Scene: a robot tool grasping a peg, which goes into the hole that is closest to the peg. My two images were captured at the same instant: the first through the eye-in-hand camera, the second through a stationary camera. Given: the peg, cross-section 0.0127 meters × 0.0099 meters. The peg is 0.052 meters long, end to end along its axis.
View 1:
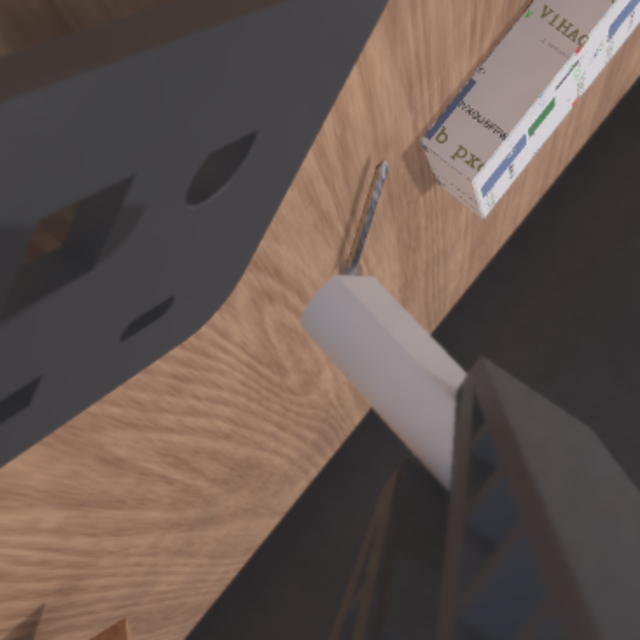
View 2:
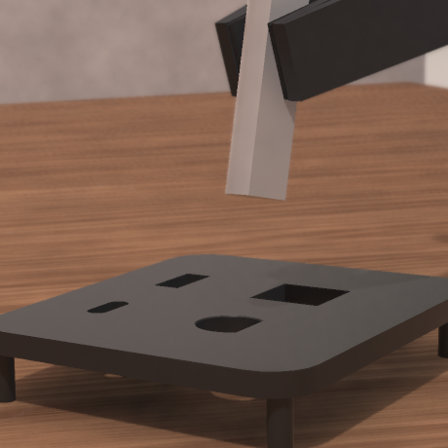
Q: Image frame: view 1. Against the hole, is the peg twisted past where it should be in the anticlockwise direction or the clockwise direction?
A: clockwise
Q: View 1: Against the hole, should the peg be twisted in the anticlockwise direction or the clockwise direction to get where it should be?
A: anticlockwise
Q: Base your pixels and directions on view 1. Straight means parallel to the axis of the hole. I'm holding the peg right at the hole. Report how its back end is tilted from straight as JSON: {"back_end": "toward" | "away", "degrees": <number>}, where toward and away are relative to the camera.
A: {"back_end": "toward", "degrees": 11}
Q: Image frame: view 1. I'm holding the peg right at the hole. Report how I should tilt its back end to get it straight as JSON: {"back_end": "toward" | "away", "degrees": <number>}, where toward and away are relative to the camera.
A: {"back_end": "away", "degrees": 11}
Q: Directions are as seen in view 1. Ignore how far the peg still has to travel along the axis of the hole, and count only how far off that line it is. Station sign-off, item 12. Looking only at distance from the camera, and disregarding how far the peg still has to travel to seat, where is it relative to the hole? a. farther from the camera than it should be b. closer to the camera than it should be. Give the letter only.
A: b
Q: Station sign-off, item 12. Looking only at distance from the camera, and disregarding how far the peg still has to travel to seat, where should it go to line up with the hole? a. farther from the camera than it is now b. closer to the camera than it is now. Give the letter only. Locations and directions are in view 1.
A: a
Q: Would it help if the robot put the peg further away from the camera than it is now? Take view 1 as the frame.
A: Yes
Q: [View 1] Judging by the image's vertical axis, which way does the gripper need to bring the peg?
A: Up
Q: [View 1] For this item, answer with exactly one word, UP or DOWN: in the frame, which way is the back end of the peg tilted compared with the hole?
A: DOWN
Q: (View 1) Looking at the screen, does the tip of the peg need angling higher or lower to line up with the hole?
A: Lower
